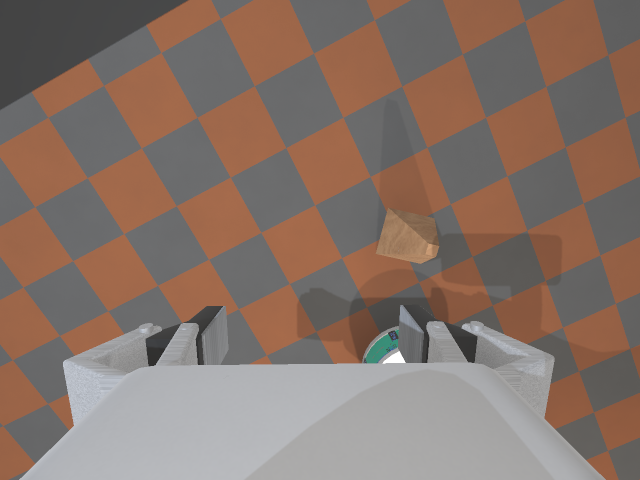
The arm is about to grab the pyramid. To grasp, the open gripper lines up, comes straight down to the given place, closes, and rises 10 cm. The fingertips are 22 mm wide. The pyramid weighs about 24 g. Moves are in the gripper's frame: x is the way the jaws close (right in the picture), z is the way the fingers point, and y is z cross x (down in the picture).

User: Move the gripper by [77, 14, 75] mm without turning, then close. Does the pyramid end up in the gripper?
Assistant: No.

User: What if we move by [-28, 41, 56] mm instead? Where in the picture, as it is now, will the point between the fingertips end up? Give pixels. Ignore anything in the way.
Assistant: [273, 342]

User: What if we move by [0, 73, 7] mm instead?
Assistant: [313, 443]

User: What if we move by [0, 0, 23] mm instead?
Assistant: [313, 307]

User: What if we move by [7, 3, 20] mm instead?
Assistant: [327, 313]
